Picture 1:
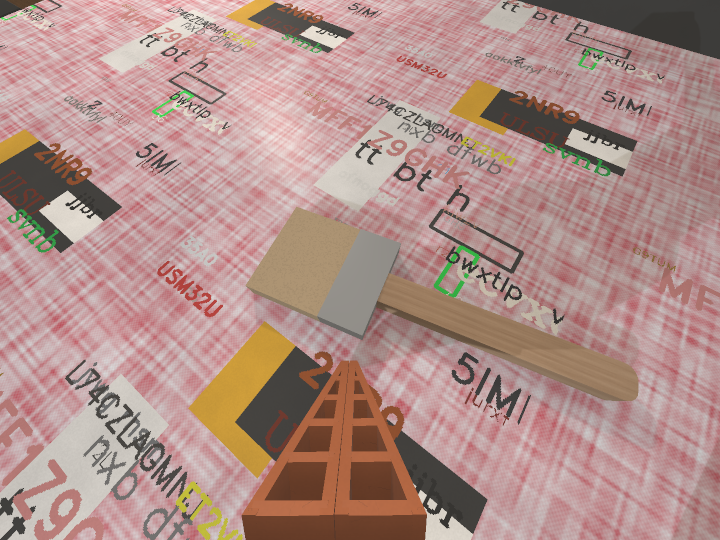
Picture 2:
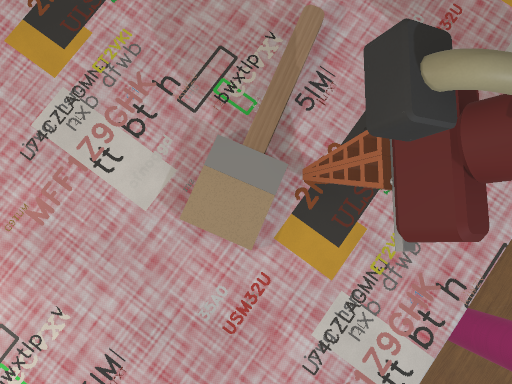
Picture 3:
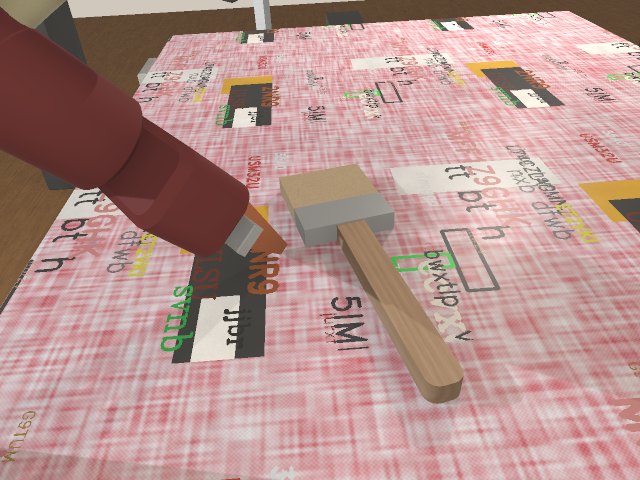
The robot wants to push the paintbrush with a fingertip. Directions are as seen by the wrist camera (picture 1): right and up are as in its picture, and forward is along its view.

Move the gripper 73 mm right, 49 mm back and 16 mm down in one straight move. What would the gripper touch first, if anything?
Nothing

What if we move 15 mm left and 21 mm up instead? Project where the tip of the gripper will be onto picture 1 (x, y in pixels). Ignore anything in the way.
[319, 325]

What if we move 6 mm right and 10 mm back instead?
[360, 374]

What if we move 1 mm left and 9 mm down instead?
[347, 383]
